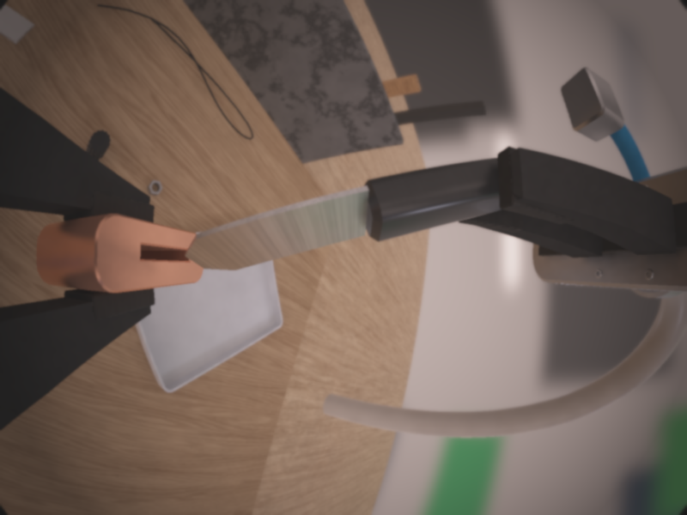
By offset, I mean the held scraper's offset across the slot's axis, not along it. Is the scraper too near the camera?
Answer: No
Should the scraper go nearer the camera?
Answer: Yes
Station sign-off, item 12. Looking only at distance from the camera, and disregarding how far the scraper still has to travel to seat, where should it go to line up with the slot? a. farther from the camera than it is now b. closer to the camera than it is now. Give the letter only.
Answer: b
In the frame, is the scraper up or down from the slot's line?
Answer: It's down from the line in the frame.
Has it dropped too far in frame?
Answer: Yes
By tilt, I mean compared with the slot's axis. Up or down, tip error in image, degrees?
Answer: Down 15°
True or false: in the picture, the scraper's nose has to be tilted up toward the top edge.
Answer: True
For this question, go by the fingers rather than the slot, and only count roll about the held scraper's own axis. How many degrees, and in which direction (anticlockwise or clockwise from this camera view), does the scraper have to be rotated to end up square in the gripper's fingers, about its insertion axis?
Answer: 20°, anticlockwise
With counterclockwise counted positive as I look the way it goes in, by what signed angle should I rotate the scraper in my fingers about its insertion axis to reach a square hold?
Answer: 20°
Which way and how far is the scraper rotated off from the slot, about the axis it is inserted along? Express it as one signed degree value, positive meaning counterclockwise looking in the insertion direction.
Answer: -20°
